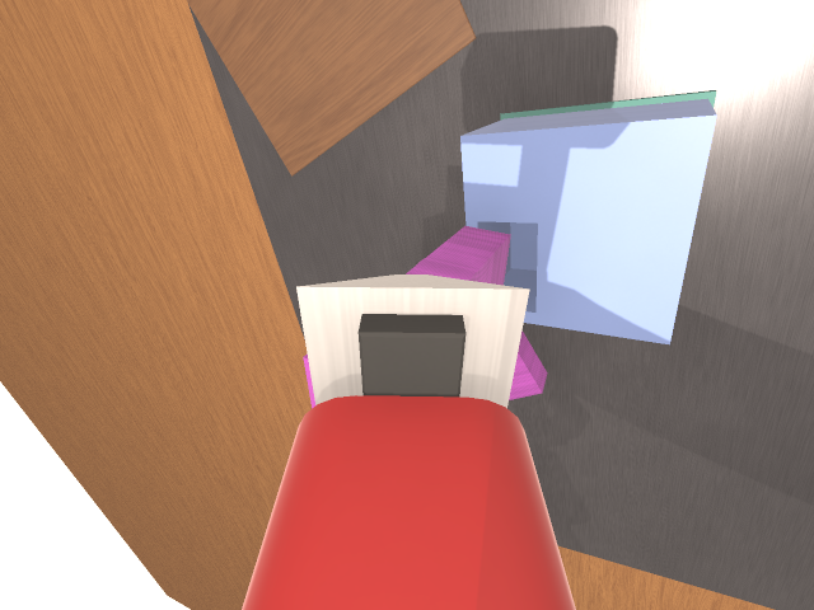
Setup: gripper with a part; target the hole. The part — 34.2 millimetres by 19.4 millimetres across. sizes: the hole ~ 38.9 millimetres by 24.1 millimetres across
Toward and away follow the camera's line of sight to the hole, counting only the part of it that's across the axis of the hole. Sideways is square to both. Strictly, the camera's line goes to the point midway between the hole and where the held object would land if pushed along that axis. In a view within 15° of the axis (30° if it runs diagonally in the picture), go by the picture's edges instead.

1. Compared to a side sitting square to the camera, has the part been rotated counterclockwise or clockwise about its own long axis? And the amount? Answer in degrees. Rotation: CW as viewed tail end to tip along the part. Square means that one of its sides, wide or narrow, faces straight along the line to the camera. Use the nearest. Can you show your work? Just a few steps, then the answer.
Across its tip, its midline runs from [462, 263] to [505, 273]
Square to the camera, that would run from [466, 253] to [500, 283]
So it's rolled about 32° counterclockwise
Final answer: counterclockwise, 32°
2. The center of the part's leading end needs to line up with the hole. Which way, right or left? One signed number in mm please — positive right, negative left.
7.6
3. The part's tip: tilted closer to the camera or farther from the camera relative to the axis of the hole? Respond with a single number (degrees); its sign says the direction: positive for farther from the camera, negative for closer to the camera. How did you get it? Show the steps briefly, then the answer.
Tip at [483, 268]
10 mm back along its center line: [474, 277]
If it were straight, that would be at [474, 277]
The difference has a component of 0.0 px closer to the camera
At about 2.08 px/mm, that's 0.0 / 2.08 = 0.0 mm
Its tail end leans asin(0.0 / 10) = 0° that way
Final answer: 0
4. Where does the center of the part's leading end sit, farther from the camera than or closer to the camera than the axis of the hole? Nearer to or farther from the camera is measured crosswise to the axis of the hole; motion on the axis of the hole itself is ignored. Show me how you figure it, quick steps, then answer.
Tip at [483, 268], hole at [507, 268]
Gap along the axis ≈ 1.4 mm
Pushed straight in, it lands at [484, 266]
Its miss has a component of 13.7 px farther from the camera
Scale that way ≈ 2.1 px/mm
Offset = 13.7 / 2.1 = 6.5 mm
Final answer: farther
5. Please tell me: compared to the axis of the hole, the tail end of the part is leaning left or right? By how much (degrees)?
0°
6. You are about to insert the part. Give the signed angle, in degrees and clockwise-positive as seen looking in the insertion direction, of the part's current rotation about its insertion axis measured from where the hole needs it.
+9°
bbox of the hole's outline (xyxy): [477, 221, 537, 312]
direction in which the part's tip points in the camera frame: [0.50, -0.47, 0.73]
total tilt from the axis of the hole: 0°
